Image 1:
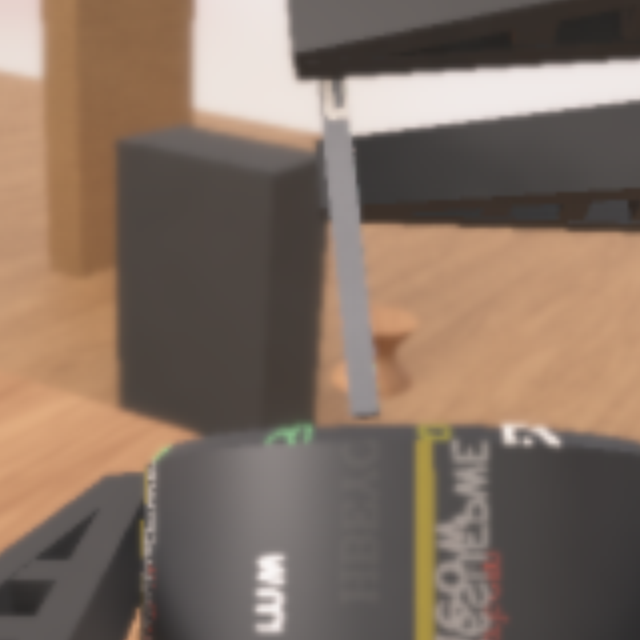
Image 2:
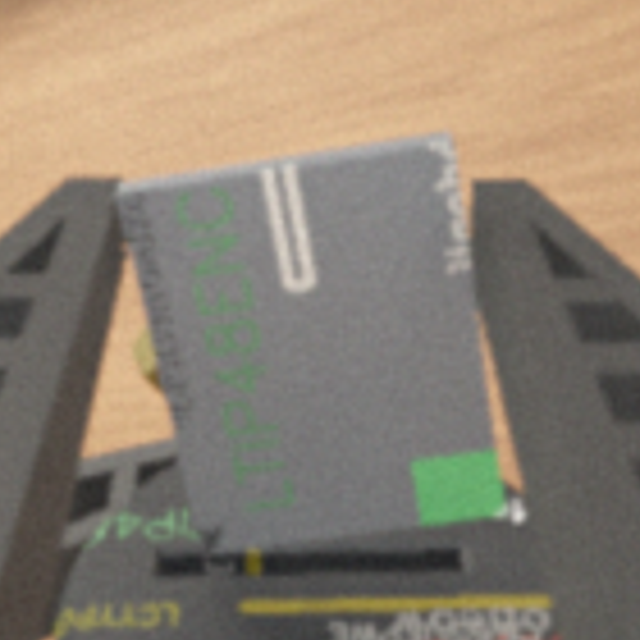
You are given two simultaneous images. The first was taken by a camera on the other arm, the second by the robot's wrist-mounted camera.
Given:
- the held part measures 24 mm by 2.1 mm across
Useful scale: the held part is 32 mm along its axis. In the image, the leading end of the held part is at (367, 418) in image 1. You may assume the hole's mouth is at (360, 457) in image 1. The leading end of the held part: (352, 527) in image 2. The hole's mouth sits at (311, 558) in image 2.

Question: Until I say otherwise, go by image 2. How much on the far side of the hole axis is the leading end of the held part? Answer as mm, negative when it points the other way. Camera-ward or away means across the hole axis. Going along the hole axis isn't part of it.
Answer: 0

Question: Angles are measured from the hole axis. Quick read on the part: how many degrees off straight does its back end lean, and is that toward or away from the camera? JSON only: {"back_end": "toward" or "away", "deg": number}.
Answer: {"back_end": "away", "deg": 6}

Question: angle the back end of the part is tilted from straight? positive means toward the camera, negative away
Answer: -6°

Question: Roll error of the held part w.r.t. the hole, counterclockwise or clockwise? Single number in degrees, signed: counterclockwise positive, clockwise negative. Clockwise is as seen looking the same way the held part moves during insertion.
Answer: 0

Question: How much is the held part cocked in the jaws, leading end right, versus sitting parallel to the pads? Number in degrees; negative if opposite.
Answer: 10

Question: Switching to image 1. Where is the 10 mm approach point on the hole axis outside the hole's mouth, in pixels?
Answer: (361, 336)

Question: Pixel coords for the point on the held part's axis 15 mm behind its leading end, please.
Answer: (349, 241)

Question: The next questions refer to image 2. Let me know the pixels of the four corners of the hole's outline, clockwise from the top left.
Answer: (162, 550), (460, 544), (464, 567), (159, 573)

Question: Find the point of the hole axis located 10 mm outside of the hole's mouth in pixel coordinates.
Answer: (308, 463)

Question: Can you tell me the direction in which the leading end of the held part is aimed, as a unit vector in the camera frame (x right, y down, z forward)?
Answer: [0.17, 0.92, 0.34]

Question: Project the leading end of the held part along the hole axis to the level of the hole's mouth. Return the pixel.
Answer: (353, 562)

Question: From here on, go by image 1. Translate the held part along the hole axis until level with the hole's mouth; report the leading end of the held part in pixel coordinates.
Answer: (367, 461)

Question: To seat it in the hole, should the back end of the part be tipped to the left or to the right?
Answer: right

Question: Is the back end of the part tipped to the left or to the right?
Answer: left
